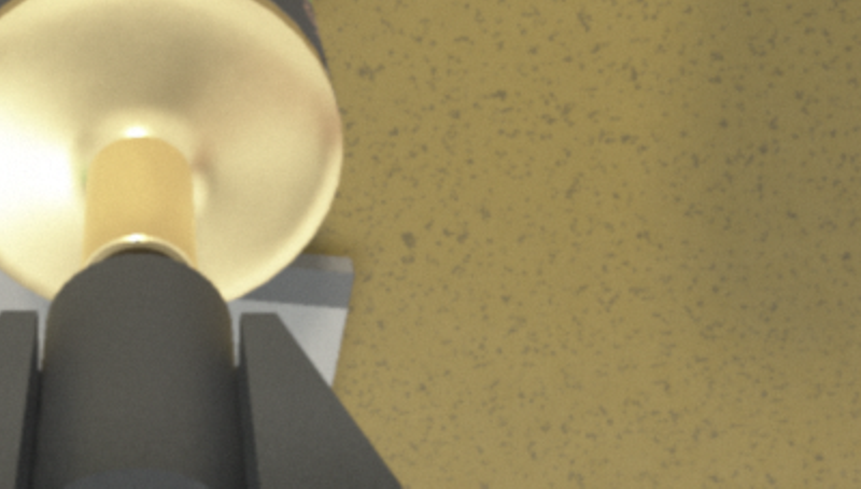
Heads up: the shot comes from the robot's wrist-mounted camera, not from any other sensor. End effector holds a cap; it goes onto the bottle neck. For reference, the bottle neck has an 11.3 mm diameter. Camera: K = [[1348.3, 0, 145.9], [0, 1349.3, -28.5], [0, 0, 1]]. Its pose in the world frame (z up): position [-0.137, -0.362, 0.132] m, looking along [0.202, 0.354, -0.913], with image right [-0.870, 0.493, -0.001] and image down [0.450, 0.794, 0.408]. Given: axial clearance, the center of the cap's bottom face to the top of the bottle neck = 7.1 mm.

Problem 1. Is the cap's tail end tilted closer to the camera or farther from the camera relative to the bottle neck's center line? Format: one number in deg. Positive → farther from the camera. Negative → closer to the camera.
0
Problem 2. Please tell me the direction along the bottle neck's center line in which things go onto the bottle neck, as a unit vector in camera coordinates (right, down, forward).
[0.00, -0.41, 0.91]
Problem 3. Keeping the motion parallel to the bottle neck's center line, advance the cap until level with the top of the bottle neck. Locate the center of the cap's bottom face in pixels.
(139, 280)
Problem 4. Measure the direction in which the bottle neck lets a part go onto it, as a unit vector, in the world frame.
[0.00, 0.00, -1.00]
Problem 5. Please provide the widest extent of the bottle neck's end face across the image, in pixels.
120 px
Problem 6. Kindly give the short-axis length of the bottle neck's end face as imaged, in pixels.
97 px
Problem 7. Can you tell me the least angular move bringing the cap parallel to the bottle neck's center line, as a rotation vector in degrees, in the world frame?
[0, 0, 0]
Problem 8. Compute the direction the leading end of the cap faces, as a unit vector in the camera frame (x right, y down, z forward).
[0.00, -0.41, 0.91]
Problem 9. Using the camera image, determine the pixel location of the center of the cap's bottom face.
(139, 329)
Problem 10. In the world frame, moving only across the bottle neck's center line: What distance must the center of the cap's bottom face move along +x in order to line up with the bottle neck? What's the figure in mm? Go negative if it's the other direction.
0.5
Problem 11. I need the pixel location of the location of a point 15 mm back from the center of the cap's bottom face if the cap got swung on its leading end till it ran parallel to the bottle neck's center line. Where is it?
(137, 452)
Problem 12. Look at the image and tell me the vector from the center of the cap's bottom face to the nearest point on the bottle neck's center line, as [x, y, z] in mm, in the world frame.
[0.5, 0.7, 0.0]
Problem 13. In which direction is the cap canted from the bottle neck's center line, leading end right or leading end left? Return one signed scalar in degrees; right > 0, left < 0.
0
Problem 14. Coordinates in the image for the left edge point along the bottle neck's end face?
(78, 287)
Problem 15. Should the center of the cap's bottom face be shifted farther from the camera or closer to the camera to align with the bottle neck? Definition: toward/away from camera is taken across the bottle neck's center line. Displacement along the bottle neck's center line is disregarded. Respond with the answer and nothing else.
farther
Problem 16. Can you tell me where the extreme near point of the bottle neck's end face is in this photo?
(139, 237)
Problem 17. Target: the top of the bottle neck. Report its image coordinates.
(138, 287)
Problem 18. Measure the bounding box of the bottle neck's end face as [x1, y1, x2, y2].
[79, 237, 198, 335]
